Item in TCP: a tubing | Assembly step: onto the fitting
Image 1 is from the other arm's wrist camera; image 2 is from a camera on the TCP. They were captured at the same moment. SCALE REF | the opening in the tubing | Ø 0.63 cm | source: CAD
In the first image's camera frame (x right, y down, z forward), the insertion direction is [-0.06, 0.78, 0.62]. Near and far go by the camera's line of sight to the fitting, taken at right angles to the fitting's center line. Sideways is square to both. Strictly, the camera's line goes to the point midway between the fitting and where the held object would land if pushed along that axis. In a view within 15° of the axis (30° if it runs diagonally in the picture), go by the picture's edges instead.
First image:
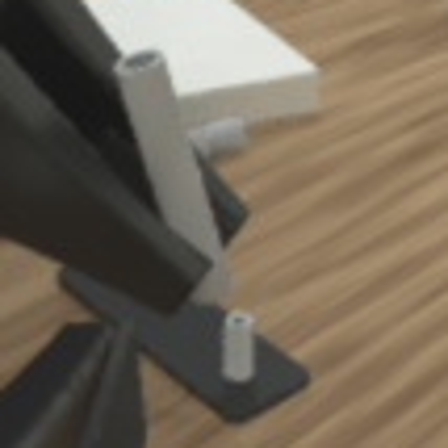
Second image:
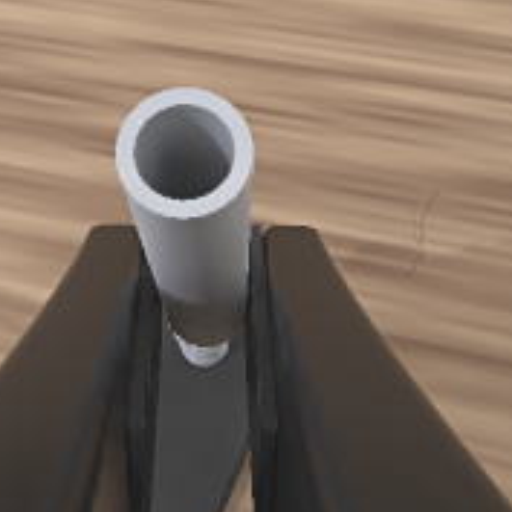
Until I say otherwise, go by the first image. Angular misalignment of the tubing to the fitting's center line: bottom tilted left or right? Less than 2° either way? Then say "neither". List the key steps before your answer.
Bottom at (211, 290)
30 mm back along its center line: (168, 155)
If it were straight, that would be at (210, 150)
The difference has a component of 41.9 px left
At about 5.74 px/mm, that's 41.9 / 5.74 = 7.3 mm
Its back end leans asin(7.3 / 30) = 14° that way, so its bottom points right
Answer: Right
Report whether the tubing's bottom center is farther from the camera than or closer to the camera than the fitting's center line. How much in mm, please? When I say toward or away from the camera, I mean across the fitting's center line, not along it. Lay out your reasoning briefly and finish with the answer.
The first image: bottom at (211, 290), fitting at (238, 319)
The second image: bottom at (206, 308), fitting at (187, 303)
Let g be the gap along the axis, d the offset away from the first image's camera, and s the offset to the right in the first image
s ≈ -5.3 mm
In the first image it looks 5.4 mm out along the axis: 0.8 g + 0.6 d + 0.01 s = 5.4
In the second image it looks 1.6 mm across the axis (right is positive): -0.99 d - 0.11 s = 1.6
Solving: g = 7.6 mm, d = -1.0 mm
Answer: 1.0 mm closer
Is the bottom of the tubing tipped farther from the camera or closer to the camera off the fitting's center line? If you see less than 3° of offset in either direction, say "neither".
neither
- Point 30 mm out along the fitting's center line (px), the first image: (240, 184)
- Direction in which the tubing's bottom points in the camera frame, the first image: [0.18, 0.75, 0.64]
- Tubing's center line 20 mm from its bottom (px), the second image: (200, 263)
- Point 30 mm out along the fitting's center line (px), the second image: (132, 170)
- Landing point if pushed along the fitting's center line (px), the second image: (216, 335)
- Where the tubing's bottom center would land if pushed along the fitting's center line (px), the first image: (211, 323)
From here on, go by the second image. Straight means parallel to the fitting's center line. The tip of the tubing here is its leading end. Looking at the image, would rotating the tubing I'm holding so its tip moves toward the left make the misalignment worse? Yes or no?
Yes
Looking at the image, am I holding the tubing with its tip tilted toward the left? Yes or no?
Yes
